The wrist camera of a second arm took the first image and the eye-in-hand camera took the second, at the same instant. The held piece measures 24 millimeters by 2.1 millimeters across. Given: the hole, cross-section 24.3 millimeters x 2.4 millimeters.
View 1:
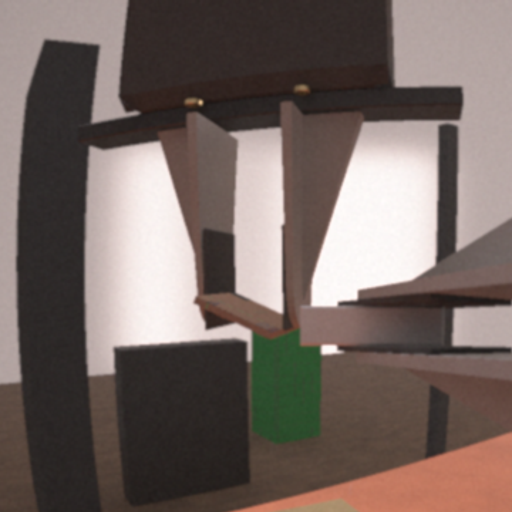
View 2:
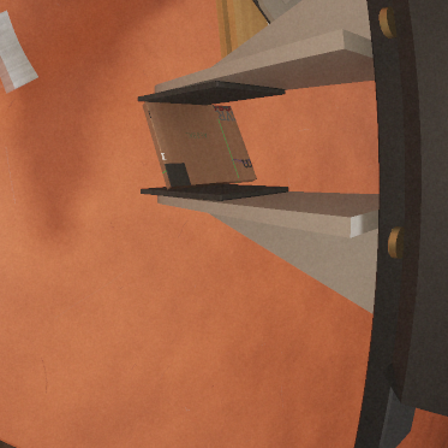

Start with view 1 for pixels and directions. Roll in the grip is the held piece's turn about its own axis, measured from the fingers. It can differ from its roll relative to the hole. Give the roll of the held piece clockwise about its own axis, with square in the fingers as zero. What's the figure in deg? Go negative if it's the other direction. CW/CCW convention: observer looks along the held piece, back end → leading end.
-24
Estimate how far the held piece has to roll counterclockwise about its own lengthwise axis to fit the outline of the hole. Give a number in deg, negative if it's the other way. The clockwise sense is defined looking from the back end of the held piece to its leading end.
-24
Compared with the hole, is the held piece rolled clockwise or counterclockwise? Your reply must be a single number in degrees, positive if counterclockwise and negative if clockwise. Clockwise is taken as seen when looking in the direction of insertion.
24
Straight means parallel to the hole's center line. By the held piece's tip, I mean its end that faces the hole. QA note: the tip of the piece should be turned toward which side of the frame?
Right
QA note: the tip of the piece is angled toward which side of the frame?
Left
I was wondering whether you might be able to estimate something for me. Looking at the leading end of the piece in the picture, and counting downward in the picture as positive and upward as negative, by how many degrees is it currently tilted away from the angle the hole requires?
+6°
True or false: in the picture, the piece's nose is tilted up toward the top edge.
False
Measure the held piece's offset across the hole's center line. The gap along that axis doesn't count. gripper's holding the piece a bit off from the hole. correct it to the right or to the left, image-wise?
to the right
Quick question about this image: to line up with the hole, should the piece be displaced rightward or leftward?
It should be displaced rightward.
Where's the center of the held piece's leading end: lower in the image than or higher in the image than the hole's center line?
Higher
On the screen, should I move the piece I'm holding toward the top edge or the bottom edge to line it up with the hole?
bottom
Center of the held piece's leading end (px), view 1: (231, 317)
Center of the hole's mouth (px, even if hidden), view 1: (377, 327)
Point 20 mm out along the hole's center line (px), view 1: (380, 328)
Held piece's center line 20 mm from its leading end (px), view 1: (255, 312)
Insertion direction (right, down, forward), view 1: [-0.10, 0.01, -0.99]
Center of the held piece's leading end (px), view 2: (241, 143)
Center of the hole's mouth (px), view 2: (226, 18)
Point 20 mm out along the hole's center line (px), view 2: (171, 12)
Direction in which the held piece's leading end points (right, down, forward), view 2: [0.82, -0.03, 0.58]
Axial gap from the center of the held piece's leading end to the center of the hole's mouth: 0.3 mm
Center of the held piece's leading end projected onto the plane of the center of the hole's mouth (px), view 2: (242, 143)
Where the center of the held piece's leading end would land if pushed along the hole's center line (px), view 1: (231, 317)
